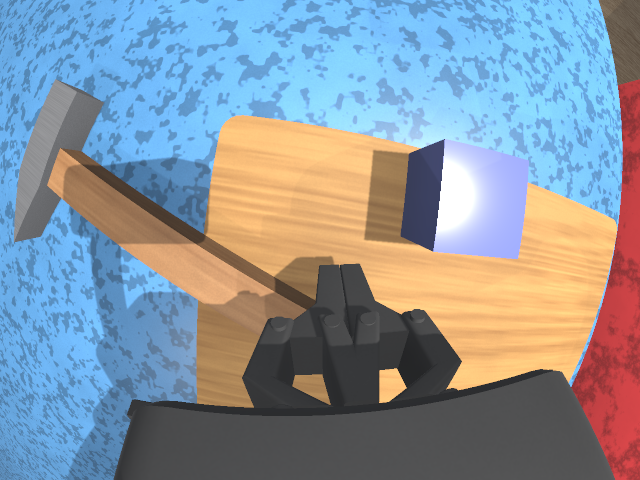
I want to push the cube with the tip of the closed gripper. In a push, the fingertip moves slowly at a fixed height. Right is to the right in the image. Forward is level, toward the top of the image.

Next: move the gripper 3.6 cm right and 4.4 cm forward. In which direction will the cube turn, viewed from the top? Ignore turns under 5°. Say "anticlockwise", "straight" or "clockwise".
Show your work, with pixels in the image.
The push goes from (339, 284) to (430, 173).
In the image, it goes mostly up.
The center of mass is at (461, 201).
The push's line passes left of the center of mass.
Pushing up, left of the center of mass, turns it clockwise.
Answer: clockwise
